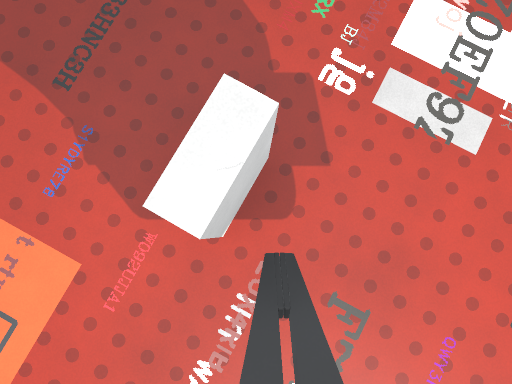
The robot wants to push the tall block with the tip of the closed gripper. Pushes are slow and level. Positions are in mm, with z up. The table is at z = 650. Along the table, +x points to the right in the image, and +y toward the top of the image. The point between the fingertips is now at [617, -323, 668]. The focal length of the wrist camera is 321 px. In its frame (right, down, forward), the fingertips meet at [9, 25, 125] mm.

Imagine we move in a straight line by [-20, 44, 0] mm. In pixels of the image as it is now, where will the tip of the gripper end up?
[228, 146]

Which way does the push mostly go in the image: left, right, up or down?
up

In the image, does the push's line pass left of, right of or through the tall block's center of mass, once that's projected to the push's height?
Right of it

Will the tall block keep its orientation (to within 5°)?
No
